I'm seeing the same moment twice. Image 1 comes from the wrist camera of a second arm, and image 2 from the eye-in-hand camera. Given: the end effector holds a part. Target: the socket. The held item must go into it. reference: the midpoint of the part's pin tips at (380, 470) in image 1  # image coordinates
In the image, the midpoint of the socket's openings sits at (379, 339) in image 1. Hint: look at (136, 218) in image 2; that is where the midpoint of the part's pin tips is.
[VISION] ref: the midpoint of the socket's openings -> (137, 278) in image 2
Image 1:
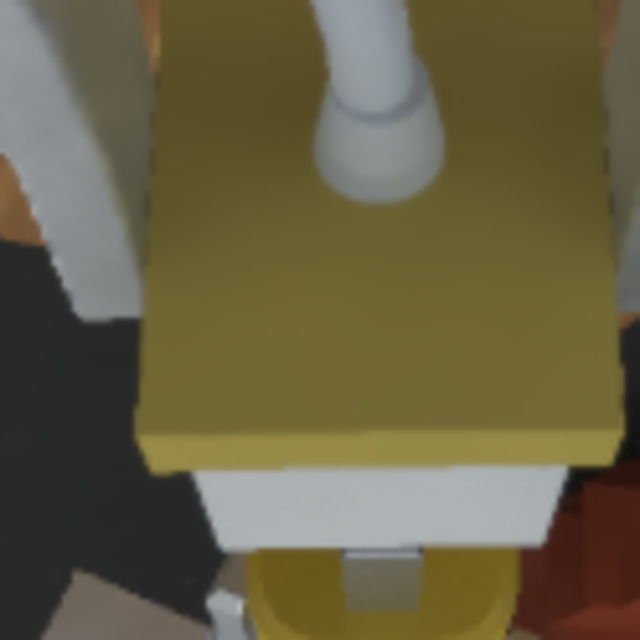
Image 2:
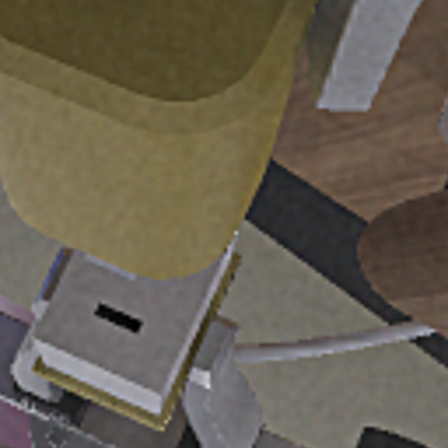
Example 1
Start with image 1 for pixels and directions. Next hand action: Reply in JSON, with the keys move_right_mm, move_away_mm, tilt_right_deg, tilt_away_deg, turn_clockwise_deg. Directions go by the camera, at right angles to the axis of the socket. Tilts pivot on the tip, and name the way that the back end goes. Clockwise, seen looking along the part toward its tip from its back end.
{"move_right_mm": 0.0, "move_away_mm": 0.0, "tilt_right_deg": 0, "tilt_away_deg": 0, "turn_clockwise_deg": 0}
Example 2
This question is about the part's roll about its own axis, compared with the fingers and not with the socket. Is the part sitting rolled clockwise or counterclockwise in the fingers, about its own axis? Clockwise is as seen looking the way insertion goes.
clockwise
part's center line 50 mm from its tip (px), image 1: (381, 615)
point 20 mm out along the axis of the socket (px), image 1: (380, 442)
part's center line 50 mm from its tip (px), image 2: (136, 13)
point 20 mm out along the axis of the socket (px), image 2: (136, 235)
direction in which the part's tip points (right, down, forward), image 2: [-0.10, 0.17, 0.98]
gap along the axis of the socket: 26.7 mm
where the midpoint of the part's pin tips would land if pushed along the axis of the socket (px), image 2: (137, 278)
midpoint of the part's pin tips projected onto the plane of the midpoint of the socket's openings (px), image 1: (379, 339)
